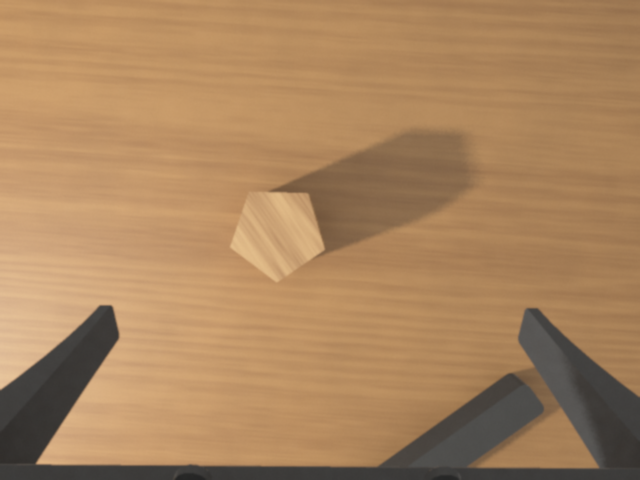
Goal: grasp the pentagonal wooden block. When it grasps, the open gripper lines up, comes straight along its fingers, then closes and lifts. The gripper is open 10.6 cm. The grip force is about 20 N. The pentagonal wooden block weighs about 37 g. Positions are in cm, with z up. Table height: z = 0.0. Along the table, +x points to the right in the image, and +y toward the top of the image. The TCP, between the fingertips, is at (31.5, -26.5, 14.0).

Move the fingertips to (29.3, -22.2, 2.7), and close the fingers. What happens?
It's held firmly, and lifts cleanly.

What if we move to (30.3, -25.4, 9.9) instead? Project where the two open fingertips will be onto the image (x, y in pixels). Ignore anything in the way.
(135, 258) and (432, 260)

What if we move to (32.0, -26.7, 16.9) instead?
(69, 370) and (616, 374)

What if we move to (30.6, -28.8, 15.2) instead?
(59, 428) and (503, 431)

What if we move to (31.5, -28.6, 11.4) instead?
(157, 360) and (480, 362)
